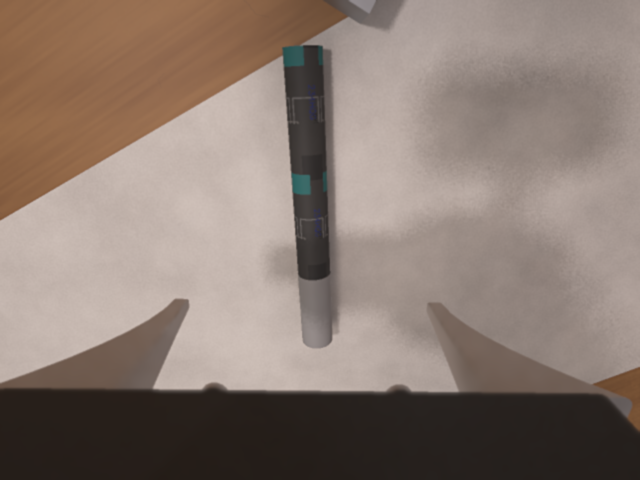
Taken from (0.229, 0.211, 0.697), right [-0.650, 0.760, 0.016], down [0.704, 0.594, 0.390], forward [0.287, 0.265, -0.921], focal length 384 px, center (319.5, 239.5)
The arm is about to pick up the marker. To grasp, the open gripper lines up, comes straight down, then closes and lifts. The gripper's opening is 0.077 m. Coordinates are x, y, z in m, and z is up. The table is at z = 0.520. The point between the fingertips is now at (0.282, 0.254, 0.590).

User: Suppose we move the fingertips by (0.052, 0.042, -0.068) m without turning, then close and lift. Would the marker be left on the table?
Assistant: Yes

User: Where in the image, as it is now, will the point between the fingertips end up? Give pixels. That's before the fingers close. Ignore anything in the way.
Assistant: (307, 340)
